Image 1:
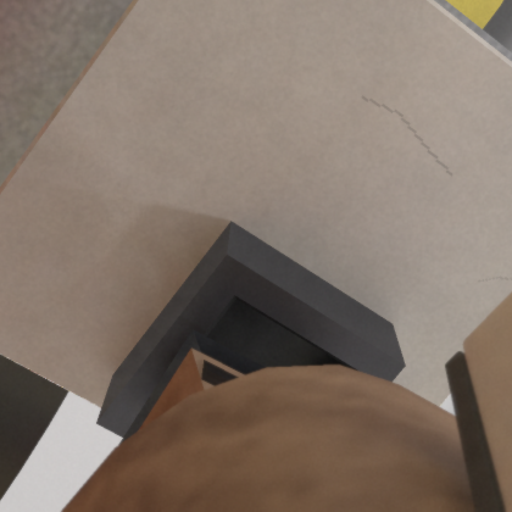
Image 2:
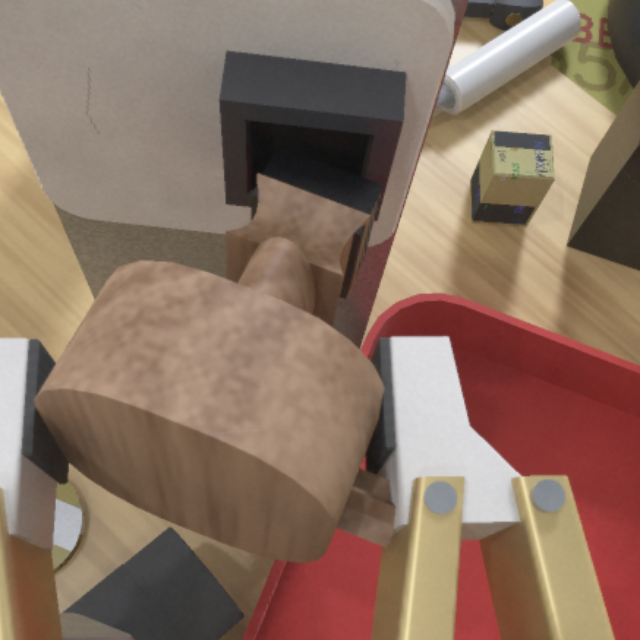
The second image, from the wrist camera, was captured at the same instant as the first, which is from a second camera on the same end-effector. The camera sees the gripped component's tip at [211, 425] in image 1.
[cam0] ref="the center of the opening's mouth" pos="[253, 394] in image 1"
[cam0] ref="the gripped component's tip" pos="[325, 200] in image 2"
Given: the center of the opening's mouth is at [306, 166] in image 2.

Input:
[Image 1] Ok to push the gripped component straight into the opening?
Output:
No. Swing the gripped component's rear end 14° to the left and 11° further from the camera, pivoting on its tip. Shift the gripped component 5.1 mm to the right and 1.4 mm nearer to the camera. Then slide it straight in.
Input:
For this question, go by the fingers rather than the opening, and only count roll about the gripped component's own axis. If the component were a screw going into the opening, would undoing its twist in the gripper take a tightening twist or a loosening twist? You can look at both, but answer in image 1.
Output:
It would take a loosening twist of 2 degrees.
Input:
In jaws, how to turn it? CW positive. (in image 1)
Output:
-2°
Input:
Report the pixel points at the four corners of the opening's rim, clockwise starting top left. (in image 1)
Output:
[236, 302], [356, 375], [269, 479], [148, 413]
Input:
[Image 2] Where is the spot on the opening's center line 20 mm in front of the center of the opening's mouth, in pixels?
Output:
[296, 268]
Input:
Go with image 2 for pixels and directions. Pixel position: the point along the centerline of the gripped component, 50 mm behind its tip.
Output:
[208, 441]
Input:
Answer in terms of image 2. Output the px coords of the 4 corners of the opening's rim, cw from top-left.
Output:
[250, 123], [369, 137], [355, 204], [250, 192]
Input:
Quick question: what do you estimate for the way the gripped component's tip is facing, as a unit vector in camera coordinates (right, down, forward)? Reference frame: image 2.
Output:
[0.35, -0.84, 0.41]
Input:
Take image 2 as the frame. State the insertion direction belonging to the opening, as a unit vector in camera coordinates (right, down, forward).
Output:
[0.08, -0.95, 0.31]
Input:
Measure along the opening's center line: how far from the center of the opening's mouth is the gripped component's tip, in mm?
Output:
4.0 mm
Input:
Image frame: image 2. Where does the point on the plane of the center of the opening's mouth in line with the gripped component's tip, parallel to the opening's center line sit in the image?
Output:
[327, 181]
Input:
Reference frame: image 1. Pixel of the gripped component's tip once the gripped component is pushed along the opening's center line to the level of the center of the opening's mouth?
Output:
[213, 403]
